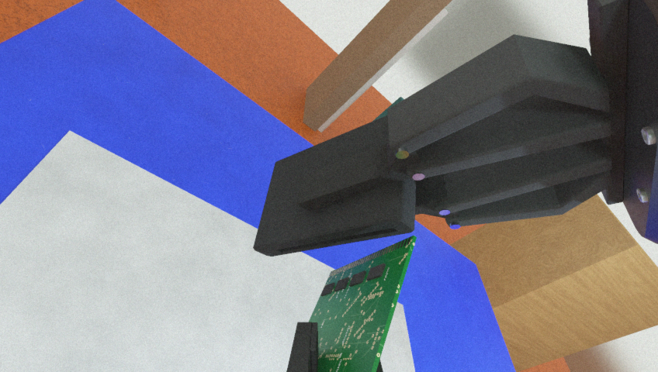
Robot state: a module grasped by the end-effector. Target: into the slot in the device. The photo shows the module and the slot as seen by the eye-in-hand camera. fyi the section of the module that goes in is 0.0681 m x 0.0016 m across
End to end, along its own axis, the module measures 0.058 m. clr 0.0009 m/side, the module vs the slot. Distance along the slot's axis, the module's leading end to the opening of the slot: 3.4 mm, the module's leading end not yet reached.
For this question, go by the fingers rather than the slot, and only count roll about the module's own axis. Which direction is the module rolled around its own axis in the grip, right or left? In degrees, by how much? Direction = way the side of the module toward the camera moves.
right, 31°
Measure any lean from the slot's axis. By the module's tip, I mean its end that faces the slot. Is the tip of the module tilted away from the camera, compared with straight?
Yes
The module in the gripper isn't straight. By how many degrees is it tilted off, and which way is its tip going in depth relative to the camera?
9°, tip away from the camera
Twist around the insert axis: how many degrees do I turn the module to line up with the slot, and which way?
21°, clockwise
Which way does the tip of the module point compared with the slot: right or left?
Right
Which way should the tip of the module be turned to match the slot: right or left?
Left
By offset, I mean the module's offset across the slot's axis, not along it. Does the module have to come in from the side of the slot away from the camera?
Yes
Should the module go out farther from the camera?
No
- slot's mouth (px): (329, 241)
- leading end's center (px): (367, 256)
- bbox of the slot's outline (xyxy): [276, 227, 398, 252]
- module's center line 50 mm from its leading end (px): (323, 368)
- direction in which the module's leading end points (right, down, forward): [0.38, -0.71, 0.59]
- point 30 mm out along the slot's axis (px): (319, 309)
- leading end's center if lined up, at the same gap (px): (328, 248)
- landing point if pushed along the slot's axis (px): (367, 249)
